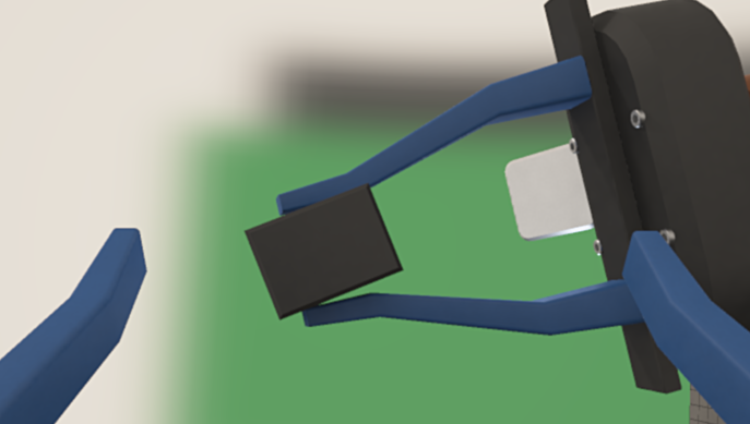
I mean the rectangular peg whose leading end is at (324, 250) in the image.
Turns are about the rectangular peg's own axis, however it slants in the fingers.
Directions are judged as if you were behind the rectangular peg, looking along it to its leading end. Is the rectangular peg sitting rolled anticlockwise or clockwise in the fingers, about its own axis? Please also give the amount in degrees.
9° clockwise
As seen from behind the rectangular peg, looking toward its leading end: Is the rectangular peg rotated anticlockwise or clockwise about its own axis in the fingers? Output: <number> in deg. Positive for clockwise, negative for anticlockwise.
9
